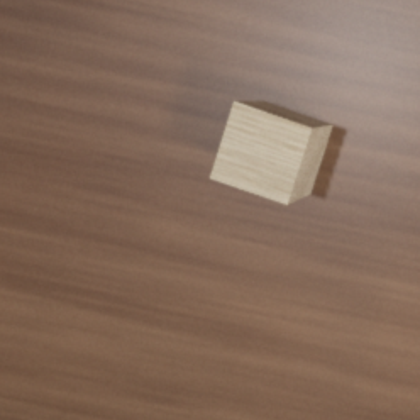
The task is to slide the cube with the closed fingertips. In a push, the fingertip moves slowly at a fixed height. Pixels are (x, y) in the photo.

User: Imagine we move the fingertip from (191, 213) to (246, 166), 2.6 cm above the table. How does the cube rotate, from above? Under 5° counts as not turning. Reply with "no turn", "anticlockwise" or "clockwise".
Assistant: clockwise
